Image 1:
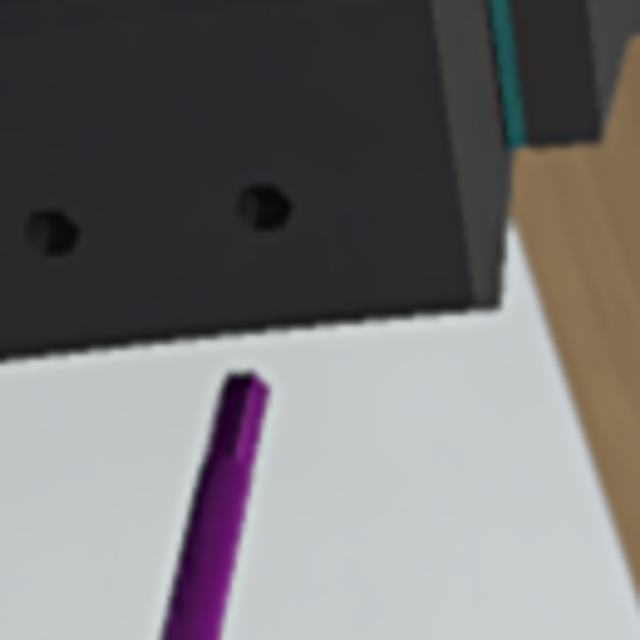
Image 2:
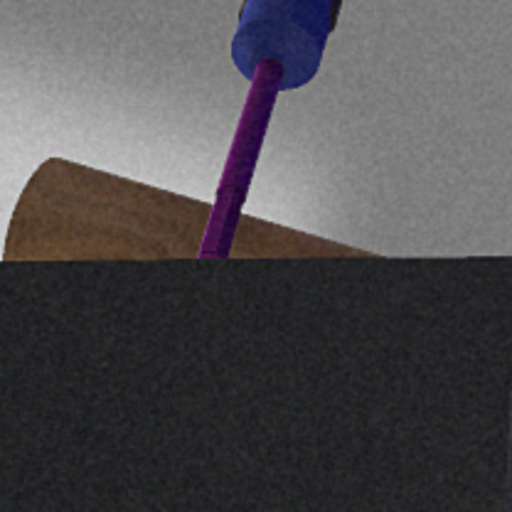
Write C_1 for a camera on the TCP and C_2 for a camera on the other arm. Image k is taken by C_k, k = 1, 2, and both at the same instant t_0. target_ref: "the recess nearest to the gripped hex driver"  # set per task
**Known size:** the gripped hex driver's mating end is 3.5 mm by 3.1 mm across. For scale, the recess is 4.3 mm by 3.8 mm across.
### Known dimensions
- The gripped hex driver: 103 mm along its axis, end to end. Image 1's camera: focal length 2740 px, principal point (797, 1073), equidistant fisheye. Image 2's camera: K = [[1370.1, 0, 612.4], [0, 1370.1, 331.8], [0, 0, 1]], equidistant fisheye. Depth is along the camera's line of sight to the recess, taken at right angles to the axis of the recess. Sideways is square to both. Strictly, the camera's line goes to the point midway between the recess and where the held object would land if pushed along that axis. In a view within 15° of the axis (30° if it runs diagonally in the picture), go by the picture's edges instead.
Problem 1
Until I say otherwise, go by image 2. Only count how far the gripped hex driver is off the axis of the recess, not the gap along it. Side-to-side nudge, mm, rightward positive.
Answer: -1.0 mm

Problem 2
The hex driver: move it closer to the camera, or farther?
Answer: Closer

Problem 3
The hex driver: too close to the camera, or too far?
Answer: Too far
